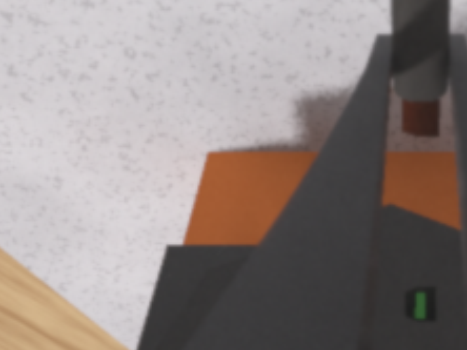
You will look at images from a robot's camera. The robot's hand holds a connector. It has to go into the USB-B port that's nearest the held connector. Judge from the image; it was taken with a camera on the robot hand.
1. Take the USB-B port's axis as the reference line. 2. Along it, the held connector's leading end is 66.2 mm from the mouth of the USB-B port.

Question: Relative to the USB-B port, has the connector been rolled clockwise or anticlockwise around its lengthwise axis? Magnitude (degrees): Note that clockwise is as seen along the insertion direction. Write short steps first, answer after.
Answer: Across its tip, its midline runs from [402, 121] to [439, 121]
Matched to the USB-B port, that would run from [402, 121] to [439, 121]
So it's rolled about 0°
Answer: 0 deg

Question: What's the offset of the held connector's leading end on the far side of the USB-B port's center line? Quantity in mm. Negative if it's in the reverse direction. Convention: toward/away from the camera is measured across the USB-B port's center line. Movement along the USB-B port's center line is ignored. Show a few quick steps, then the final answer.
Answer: Tip at [420, 121], USB-B port at [420, 303]
Gap along the axis ≈ 66.2 mm
Pushed straight in, it lands at [420, 303]
Its miss has a component of 0.5 px further from the camera
Scale that way ≈ 4.11 px/mm
Offset = 0.5 / 4.11 = 0.1 mm
Answer: 0.1
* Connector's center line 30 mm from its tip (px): [420, 6]
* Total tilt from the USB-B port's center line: 0 deg
